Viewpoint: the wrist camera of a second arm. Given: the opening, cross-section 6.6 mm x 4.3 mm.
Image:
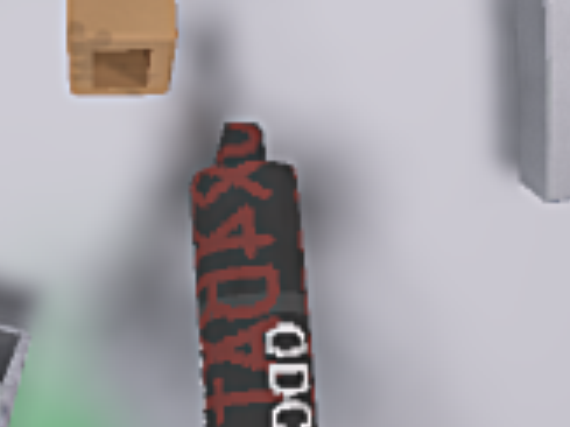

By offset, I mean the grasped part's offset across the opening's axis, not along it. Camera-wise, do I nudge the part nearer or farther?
nearer

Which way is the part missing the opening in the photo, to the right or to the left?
It's missing it to the right.
